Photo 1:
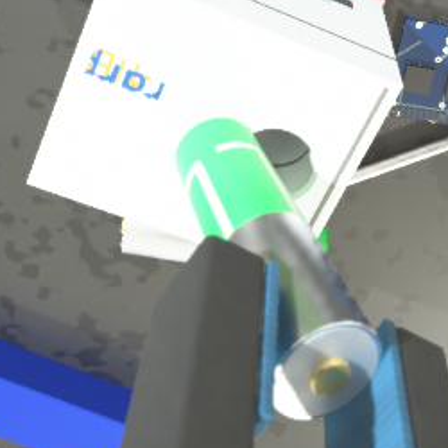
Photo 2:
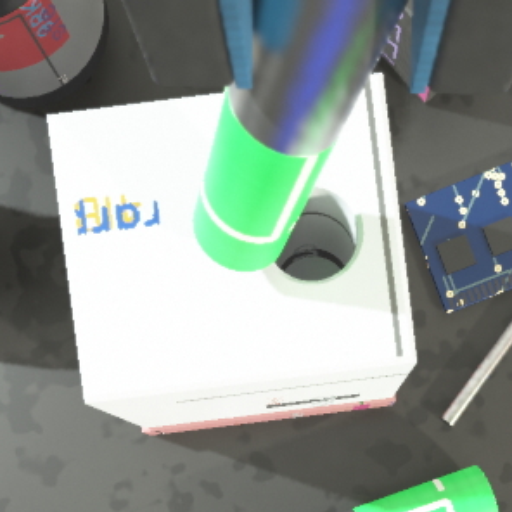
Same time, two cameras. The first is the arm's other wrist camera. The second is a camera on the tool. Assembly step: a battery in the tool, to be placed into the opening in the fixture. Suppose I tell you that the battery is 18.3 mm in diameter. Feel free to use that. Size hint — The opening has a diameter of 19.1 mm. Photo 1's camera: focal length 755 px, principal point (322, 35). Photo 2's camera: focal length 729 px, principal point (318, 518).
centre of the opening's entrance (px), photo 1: (273, 166)
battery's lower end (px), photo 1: (215, 153)
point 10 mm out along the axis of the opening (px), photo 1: (271, 192)
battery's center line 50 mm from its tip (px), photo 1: (293, 305)
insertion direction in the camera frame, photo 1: [-0.03, -0.40, 0.92]
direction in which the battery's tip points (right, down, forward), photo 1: [-0.38, -0.37, 0.85]
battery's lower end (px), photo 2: (238, 229)
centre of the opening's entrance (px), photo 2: (311, 232)
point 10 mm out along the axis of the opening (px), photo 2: (310, 212)
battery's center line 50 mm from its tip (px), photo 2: (315, 27)
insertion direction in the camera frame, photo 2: [0.00, -0.03, 1.00]
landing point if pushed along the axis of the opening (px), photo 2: (241, 237)
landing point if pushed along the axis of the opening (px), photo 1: (217, 142)

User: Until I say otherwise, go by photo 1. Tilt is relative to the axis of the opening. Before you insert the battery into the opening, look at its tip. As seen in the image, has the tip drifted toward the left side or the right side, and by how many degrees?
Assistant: The left side, 21 degrees

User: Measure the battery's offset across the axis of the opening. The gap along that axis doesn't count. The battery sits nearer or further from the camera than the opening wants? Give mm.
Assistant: Nearer, 5 mm.

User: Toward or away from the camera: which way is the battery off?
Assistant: Toward the camera

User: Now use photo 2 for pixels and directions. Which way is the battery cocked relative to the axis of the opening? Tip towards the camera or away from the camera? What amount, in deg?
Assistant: towards, 8°

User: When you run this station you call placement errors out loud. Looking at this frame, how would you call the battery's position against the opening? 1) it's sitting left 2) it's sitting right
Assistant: 1

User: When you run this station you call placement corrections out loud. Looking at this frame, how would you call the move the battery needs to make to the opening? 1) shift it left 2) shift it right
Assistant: 2
